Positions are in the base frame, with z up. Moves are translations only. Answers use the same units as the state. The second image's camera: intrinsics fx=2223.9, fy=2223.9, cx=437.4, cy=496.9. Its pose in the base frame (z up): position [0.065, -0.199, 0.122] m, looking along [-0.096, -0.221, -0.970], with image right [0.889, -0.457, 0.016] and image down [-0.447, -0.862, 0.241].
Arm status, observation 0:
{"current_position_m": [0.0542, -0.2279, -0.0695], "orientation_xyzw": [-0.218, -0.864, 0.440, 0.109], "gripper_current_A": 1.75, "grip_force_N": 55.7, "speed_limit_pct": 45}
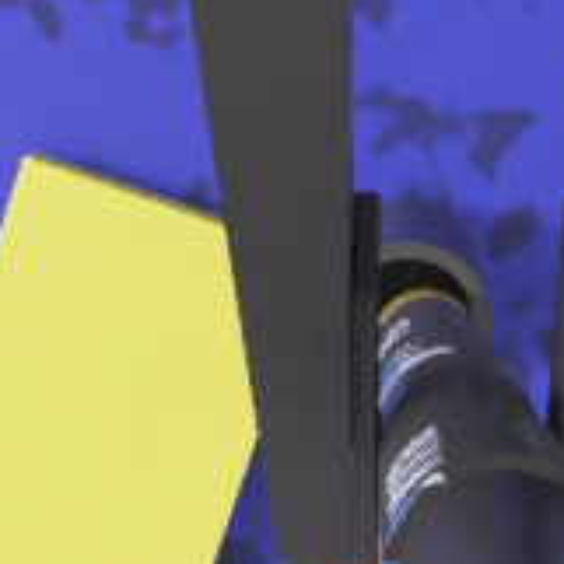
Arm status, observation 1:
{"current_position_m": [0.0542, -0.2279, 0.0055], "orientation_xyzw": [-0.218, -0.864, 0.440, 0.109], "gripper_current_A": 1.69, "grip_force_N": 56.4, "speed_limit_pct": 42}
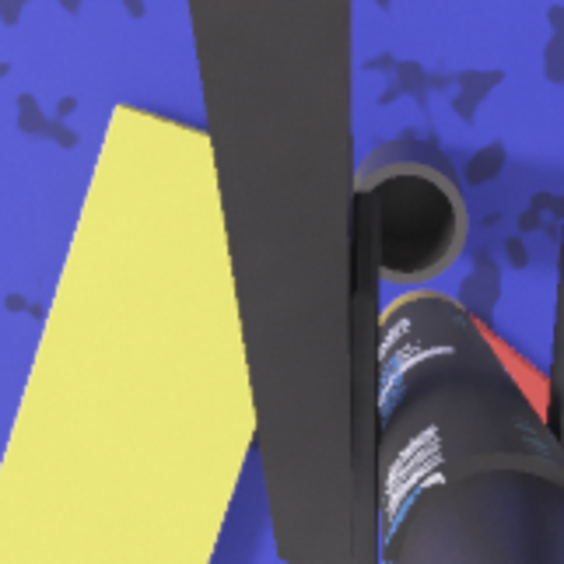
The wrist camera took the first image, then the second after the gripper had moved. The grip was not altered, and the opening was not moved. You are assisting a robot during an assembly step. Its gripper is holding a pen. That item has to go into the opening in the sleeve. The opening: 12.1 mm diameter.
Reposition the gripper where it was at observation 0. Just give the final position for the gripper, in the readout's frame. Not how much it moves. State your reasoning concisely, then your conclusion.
Now at [0.0542, -0.2279, 0.0055]
Move by [0.0000, 0.0000, -0.0750]
x: 0.0542 + 0.0000 = 0.0542
y: -0.2279 + 0.0000 = -0.2279
z: 0.0055 - 0.0750 = -0.0695
Final answer: [0.0542, -0.2279, -0.0695]
